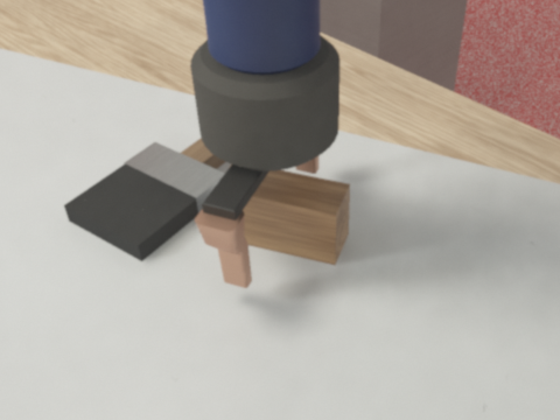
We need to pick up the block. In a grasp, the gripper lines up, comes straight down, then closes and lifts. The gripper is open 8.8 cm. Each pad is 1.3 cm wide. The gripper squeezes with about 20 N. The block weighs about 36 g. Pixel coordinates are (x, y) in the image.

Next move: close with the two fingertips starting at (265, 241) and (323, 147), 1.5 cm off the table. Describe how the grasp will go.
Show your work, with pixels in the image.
Way in: clear.
The fingers overlap it by 2.1 cm from their tips.
Width at the pads: 2.5 cm
Once gripped, the pads press on it head-on.
Weight: about 36 g
Center of mass: (284, 212), 0.2 cm horizontally from the middle of where it's gripped
The pads can hold that.
Answer: It's held firmly, and lifts cleanly.
